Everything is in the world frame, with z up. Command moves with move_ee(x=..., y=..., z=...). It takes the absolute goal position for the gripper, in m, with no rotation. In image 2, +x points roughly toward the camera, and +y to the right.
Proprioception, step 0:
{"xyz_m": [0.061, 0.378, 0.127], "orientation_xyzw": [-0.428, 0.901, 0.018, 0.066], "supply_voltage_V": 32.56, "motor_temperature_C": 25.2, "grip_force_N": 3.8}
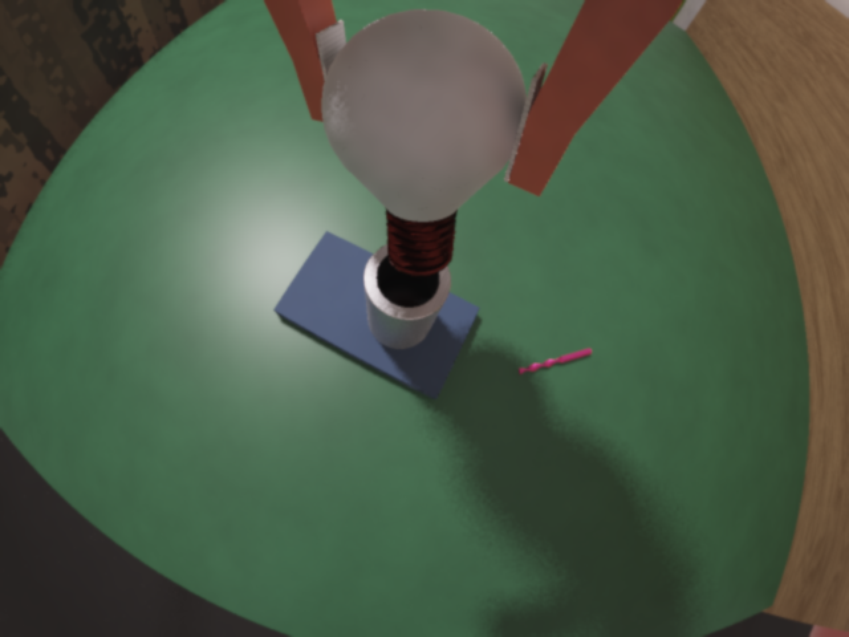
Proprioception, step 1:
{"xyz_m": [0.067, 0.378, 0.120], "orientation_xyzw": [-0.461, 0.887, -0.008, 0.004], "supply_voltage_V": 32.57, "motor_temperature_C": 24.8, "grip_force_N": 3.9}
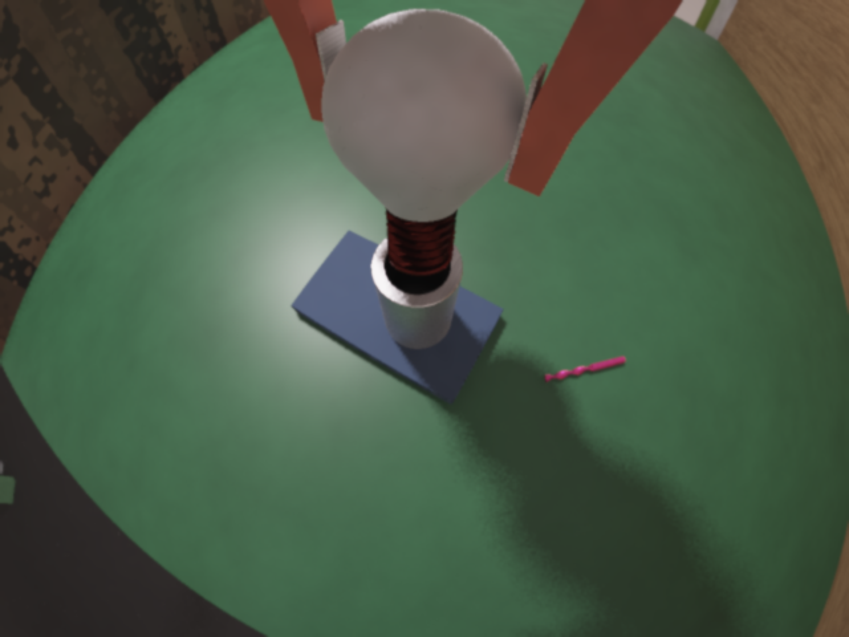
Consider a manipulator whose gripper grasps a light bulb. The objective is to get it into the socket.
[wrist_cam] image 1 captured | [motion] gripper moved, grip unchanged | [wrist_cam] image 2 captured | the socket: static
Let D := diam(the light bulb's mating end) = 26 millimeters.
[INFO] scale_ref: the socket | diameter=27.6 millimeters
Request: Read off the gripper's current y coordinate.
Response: 0.378 m

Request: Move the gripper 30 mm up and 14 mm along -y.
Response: move_ee(x=0.067, y=0.364, z=0.150)

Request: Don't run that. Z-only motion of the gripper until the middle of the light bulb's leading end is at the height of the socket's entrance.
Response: move_ee(x=0.067, y=0.378, z=0.115)
